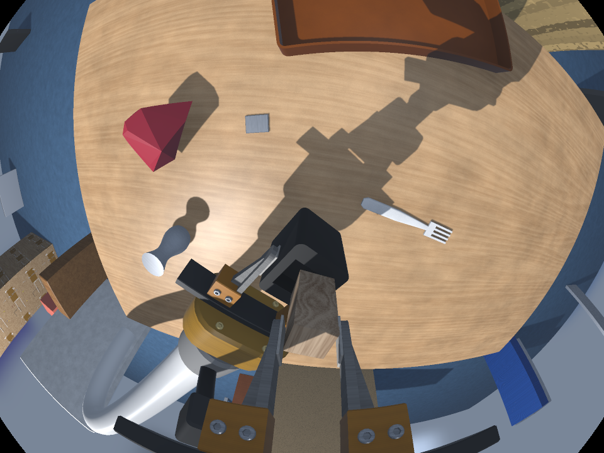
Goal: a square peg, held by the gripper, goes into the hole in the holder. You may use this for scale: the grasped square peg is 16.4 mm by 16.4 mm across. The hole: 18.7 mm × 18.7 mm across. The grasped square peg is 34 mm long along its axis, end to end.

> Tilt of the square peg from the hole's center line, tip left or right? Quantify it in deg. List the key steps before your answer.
Tip at [312, 287]
30 mm back along its center line: [310, 336]
If it were straight, that would be at [310, 340]
The difference has a component of 1.1 px left
At about 2.68 px/mm, that's 1.1 / 2.68 = 0.4 mm
Its tail end leans asin(0.4 / 30) = 1° that way, so its tip points right
Answer: 1° right
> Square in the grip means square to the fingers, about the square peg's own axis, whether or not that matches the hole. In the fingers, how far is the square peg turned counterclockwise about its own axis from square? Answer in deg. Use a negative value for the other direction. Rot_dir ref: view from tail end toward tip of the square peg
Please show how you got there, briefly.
Across its tip, its midline runs from [295, 283] to [328, 291]
Square in the fingers, that would run from [294, 287] to [329, 287]
So it's rolled about 17° clockwise
Answer: -17
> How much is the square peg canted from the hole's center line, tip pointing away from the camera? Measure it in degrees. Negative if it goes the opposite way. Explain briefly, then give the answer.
Tip at [312, 287]
30 mm back along its center line: [310, 336]
If it were straight, that would be at [310, 340]
The difference has a component of 4.2 px toward the camera
At about 1.42 px/mm, that's 4.2 / 1.42 = 3.0 mm
Its tail end leans asin(3.0 / 30) = 6° that way, so its tip points away from the camera
Answer: 6
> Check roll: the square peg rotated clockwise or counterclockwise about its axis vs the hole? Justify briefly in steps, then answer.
Across its tip, its midline runs from [295, 283] to [328, 291]
Matched to the hole, that would run from [298, 278] to [324, 296]
So it's rolled about 22° counterclockwise
Answer: Counterclockwise
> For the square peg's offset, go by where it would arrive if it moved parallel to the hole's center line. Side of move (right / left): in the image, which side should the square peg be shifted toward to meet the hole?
Left
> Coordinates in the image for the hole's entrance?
[299, 281]
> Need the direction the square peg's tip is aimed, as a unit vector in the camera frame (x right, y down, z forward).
[0.06, -0.38, 0.92]
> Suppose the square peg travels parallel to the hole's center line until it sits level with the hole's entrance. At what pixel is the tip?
[312, 283]
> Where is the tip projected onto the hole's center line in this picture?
[299, 285]
